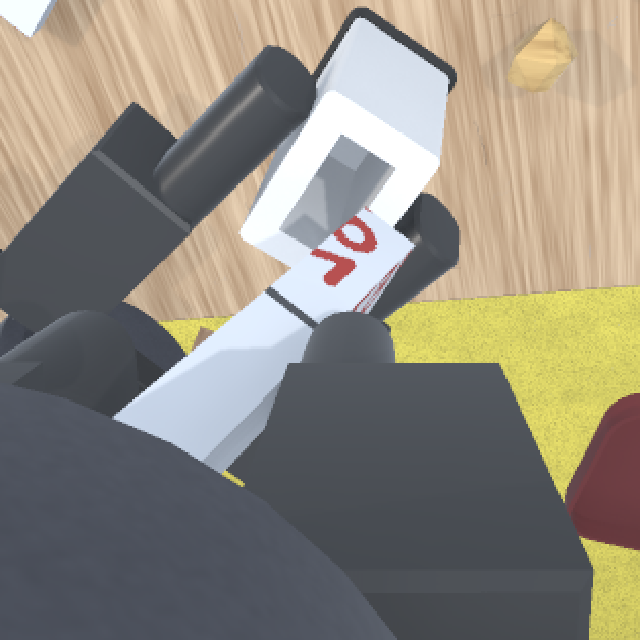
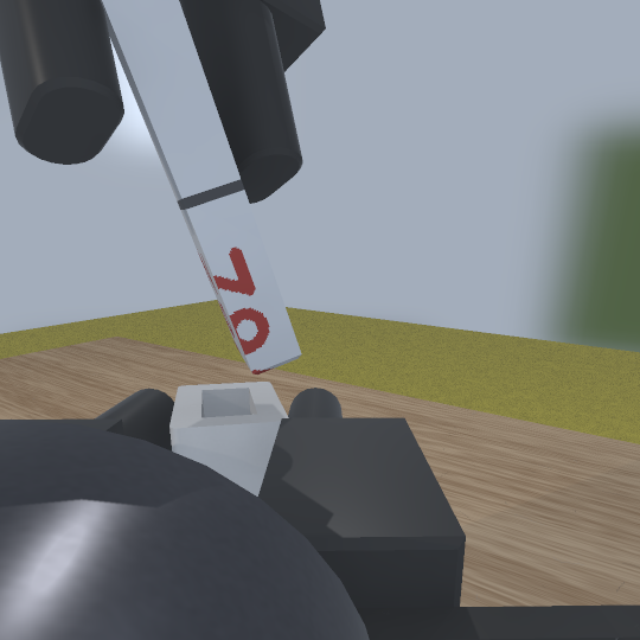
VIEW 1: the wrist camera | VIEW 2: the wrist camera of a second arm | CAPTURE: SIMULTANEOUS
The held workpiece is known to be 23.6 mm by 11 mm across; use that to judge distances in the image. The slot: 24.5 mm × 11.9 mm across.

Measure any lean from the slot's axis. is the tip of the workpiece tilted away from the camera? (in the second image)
yes
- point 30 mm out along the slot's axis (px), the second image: (218, 269)
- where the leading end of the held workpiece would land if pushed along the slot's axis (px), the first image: (369, 237)
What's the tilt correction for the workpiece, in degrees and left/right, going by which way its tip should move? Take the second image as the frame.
18° left
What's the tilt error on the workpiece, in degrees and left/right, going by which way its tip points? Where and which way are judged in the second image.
18° right
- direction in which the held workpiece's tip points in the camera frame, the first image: [0.41, -0.50, 0.77]
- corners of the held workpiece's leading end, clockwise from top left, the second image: (242, 350), (276, 336), (298, 358), (257, 374)
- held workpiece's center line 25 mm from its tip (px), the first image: (296, 332)
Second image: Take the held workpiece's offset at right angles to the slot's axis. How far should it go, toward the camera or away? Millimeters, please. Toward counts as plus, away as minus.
-2.5 mm
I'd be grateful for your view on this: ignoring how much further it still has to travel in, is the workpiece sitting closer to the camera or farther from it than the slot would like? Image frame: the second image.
closer
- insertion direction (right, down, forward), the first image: [0.09, -0.62, 0.78]
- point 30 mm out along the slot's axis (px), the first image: (309, 287)
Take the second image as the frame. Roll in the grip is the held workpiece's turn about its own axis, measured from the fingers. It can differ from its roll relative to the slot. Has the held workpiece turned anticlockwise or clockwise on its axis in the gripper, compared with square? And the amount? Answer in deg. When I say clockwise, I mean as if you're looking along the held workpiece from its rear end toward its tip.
clockwise, 30°
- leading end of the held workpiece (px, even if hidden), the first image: (362, 269)
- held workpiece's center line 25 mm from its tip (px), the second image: (226, 244)
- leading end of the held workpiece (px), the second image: (267, 354)
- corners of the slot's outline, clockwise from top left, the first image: (341, 133), (396, 168), (330, 260), (278, 229)
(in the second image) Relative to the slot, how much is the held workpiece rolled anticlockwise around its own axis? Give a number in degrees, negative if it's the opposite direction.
4
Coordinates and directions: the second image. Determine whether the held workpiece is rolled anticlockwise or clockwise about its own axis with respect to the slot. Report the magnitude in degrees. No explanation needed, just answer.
anticlockwise, 4°
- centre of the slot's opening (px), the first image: (335, 200)
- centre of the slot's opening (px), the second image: (227, 401)
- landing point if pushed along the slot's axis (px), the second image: (269, 402)
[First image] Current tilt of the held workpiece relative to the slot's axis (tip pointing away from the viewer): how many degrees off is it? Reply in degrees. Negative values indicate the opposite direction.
1
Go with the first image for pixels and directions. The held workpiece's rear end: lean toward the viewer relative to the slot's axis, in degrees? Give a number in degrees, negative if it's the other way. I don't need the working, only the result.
1
